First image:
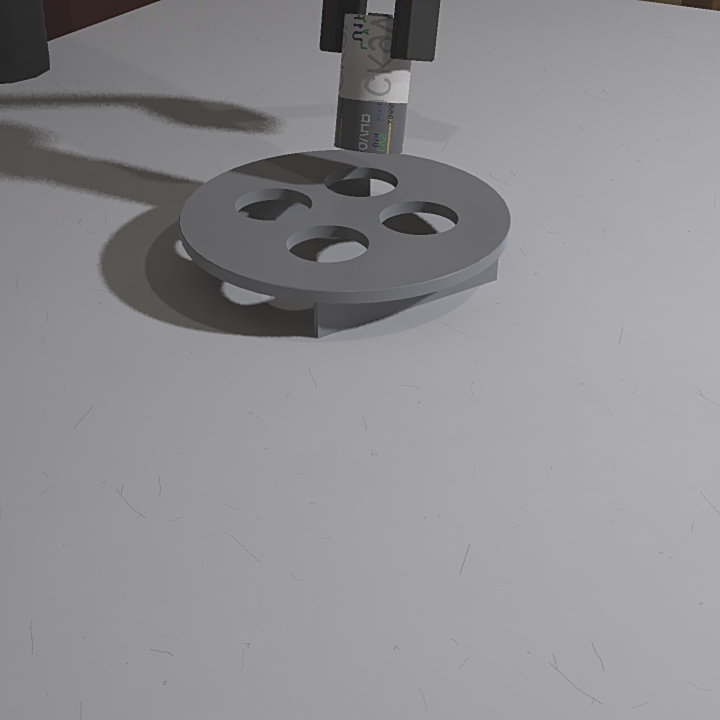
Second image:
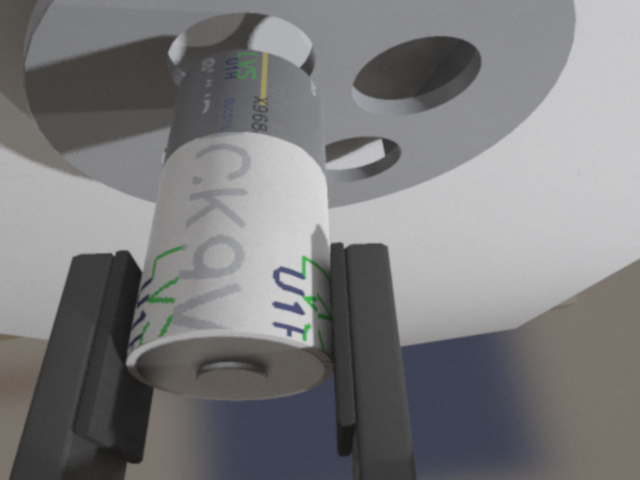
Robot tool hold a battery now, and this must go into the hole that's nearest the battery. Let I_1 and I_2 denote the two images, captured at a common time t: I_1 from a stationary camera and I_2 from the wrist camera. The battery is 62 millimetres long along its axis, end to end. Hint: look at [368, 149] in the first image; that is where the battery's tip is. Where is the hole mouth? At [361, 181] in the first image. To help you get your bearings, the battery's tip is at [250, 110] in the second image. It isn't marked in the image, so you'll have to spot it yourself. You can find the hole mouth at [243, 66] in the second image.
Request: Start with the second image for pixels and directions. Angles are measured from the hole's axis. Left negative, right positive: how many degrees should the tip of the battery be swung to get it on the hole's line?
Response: -7.1°
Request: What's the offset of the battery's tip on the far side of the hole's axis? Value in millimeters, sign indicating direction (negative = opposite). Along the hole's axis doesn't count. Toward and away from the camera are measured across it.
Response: -4.4
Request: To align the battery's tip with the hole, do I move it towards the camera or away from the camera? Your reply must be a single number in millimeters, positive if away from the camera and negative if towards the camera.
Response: 4.4
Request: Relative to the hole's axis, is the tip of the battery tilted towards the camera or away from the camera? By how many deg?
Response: away, 15.3°
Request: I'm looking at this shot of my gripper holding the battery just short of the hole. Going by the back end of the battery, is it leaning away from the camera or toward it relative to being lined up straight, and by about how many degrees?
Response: Toward the camera, 15.3°
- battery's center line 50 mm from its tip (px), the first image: [378, 41]
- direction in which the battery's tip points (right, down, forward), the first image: [-0.09, 0.96, 0.28]
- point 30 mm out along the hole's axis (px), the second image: [255, 176]
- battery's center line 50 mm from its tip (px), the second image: [237, 310]
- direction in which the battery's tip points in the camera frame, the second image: [-0.03, -0.83, 0.56]
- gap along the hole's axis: 15.4 mm
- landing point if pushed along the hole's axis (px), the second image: [244, 54]
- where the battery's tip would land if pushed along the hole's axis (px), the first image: [368, 179]
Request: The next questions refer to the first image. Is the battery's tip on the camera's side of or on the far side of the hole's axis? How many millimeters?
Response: far side, 2.8 mm
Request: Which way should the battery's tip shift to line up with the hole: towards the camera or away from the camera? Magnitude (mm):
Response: towards, 2.8 mm
